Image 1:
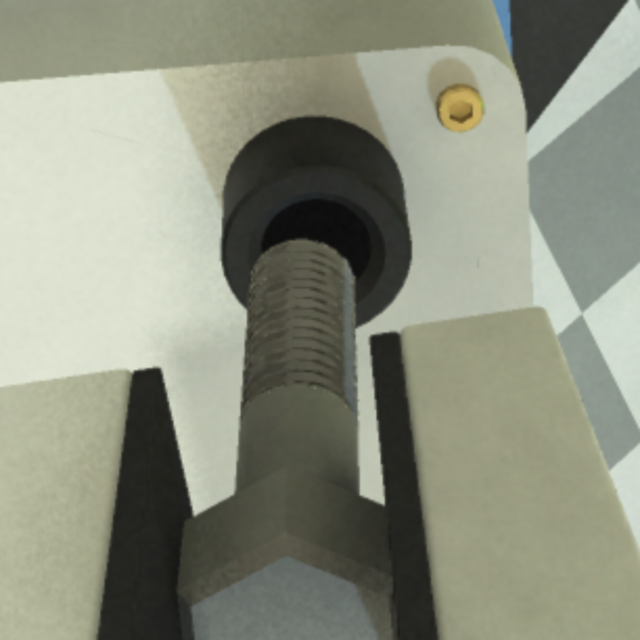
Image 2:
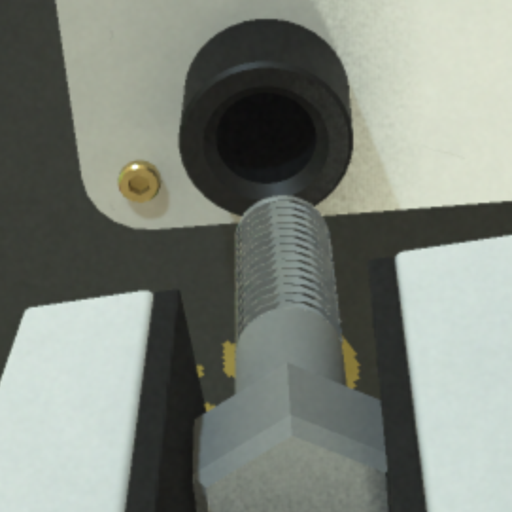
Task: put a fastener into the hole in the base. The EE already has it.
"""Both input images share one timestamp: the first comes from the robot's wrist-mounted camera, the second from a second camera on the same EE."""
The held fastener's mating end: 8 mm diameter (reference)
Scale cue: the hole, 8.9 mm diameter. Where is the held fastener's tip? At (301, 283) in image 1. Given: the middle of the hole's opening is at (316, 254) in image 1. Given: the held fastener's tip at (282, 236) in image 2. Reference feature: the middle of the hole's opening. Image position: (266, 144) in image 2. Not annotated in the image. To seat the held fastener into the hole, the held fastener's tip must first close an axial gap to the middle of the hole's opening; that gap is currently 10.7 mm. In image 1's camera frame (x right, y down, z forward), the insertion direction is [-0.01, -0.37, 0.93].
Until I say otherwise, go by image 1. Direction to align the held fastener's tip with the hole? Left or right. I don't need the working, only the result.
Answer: right
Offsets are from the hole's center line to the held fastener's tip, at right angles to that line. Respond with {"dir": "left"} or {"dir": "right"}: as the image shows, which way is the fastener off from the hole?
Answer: {"dir": "left"}
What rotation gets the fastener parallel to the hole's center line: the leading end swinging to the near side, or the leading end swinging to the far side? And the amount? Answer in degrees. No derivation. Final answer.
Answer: 3° to the far side
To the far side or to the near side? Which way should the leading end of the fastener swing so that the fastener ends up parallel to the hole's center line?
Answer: far side
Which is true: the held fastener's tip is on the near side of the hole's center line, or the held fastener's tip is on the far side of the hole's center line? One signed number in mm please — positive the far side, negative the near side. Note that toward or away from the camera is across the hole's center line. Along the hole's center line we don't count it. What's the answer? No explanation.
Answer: -3.3
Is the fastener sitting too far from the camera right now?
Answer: No
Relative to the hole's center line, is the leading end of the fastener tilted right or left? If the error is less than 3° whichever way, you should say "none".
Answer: none
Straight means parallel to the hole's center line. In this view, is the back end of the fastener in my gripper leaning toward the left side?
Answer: Yes
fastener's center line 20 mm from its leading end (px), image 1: (298, 445)
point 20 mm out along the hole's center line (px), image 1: (323, 388)
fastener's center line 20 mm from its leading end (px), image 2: (289, 364)
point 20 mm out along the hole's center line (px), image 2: (264, 259)
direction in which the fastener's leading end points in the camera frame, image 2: [-0.03, -0.32, 0.95]
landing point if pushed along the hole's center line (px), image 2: (281, 177)
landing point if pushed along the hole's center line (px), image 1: (299, 218)
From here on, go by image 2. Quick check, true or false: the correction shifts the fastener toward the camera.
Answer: True
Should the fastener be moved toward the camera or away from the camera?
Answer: toward the camera
